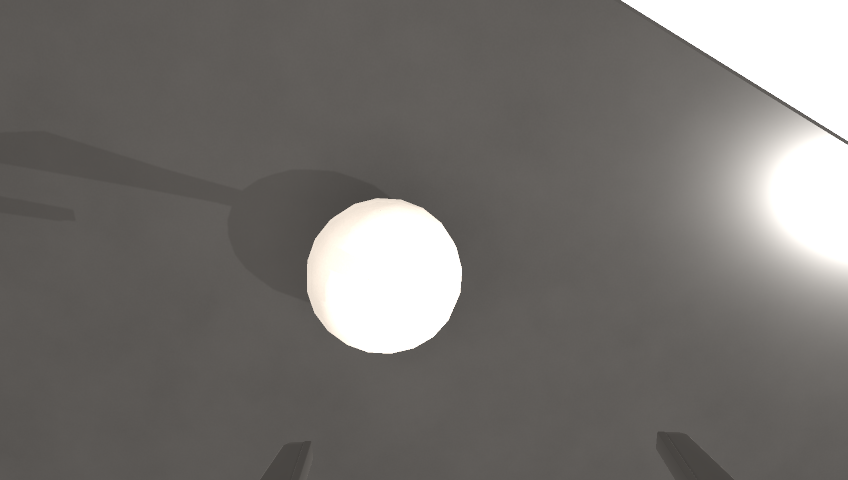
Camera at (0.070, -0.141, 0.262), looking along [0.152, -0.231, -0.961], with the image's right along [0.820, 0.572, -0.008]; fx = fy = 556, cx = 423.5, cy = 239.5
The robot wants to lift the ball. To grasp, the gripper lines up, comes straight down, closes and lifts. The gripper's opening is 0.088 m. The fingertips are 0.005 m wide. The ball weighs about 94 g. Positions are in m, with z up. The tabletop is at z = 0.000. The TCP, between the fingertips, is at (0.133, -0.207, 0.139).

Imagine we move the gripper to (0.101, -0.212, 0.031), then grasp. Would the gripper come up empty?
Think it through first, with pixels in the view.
Open fingertips: (294, 263) and (495, 256)
Their height above the table: 0.031 m
Way in: clear.
The fingers overlap it by 0.036 m from their tips.
Width at the pads: 0.066 m
Once gripped, the pads press on it about 10° from head-on.
Weight: about 94 g
Center of mass: (384, 275), 0.006 m horizontally from the middle of where it's gripped
The pads can hold that.
Answer: No

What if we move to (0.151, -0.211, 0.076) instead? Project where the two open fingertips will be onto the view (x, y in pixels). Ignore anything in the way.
(382, 373) and (618, 366)

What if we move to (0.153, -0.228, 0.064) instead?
(364, 392) and (583, 385)

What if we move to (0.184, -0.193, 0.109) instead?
(490, 438) and (769, 430)

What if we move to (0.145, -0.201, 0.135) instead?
(367, 445) and (699, 437)

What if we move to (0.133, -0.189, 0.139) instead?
(349, 400) and (702, 390)

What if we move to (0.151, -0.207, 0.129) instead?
(374, 458) and (691, 449)

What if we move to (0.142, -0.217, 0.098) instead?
(344, 404) and (608, 397)
